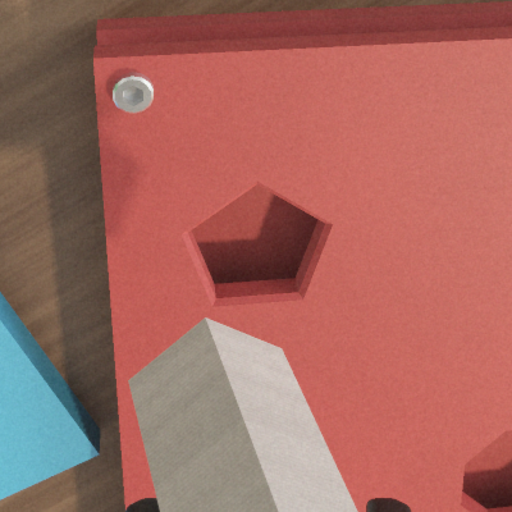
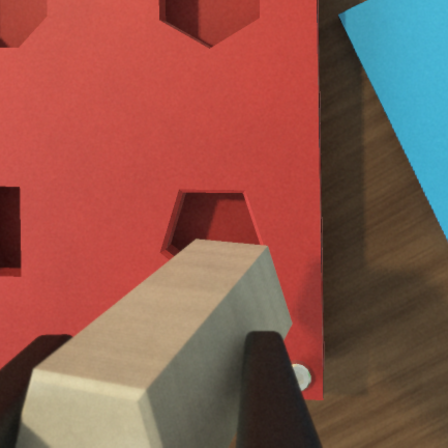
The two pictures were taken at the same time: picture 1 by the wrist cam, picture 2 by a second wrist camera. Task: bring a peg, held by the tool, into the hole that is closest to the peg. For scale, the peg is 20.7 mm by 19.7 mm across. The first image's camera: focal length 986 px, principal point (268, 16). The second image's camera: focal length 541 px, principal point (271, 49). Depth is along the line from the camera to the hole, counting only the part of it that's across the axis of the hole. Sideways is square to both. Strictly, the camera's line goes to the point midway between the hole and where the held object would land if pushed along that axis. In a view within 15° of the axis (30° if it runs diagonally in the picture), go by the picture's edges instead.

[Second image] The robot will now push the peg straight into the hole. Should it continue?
Not yet. Tilt the peg's back end 9° right and 5° closer to the camera, pivoting on its tip. Shift the peg 0.009 m left and 0.005 m farther from the camera. Then push it straight in.
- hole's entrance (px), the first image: (257, 250)
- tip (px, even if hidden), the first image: (205, 380)
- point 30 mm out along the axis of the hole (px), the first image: (282, 382)
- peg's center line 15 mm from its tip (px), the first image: (235, 466)
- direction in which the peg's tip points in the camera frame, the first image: [-0.29, -0.35, 0.89]
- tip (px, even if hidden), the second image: (233, 293)
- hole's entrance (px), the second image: (212, 236)
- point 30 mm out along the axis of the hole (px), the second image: (172, 298)
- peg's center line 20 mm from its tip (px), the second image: (180, 358)
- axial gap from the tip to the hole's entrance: 0.028 m
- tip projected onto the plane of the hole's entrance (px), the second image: (257, 235)
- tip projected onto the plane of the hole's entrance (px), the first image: (195, 256)
